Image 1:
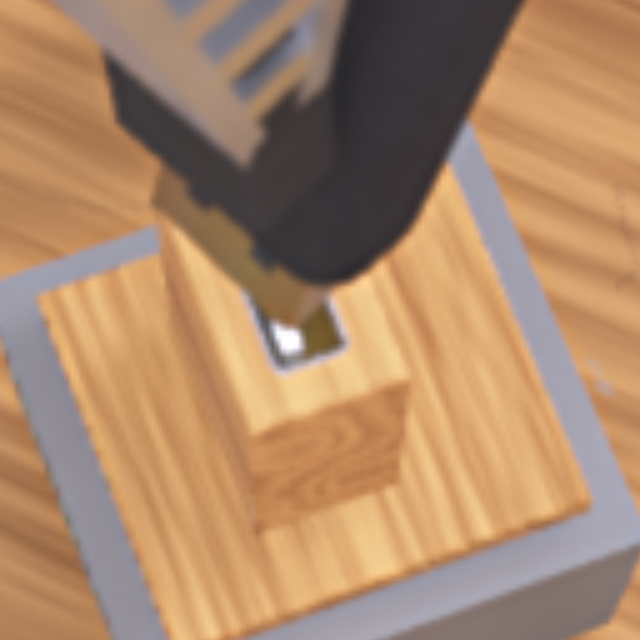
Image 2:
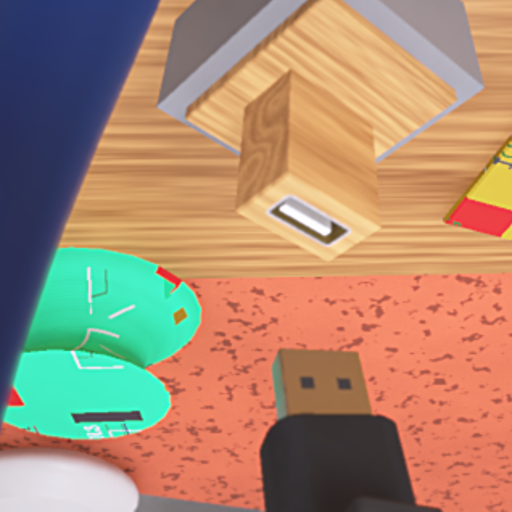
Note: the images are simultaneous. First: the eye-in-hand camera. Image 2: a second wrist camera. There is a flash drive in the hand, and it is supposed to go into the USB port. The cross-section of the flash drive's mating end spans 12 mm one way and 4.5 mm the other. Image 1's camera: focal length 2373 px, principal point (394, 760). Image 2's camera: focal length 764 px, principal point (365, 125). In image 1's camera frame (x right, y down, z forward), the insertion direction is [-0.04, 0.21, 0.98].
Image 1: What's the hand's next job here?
Swing the flash drive's back end 10.4° left, pivoting on its tip. Twist it 25.5° clockwise, as seen from its back end. Move the flash drive 0.0025 m right and 0.0062 m away from the camera. Then slide it straight in.
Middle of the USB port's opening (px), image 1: (280, 281)
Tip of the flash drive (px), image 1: (241, 247)
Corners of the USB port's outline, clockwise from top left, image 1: (214, 215), (282, 191), (346, 347), (278, 372)
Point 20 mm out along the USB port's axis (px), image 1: (277, 151)
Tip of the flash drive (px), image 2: (315, 358)
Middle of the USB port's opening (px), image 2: (309, 221)
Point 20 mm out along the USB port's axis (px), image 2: (309, 336)
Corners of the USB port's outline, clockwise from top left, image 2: (267, 212), (289, 195), (350, 230), (327, 245)
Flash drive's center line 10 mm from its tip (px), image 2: (326, 421)
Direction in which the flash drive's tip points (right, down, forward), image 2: [-0.20, -0.60, 0.77]
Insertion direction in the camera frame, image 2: [-0.05, -0.70, 0.72]
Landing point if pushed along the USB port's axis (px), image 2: (314, 247)
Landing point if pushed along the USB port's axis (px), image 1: (249, 364)

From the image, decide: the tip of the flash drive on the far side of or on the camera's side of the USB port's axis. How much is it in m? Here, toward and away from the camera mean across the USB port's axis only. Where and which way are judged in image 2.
0.0066 m to the far side

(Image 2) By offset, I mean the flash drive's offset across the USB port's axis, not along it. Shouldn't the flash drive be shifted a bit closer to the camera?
Yes
